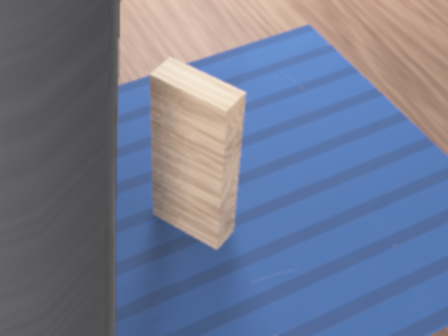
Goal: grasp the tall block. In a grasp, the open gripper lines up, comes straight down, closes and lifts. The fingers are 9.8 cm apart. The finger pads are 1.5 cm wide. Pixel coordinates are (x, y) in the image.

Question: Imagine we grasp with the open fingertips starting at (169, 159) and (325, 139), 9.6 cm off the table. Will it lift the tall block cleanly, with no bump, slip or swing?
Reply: No
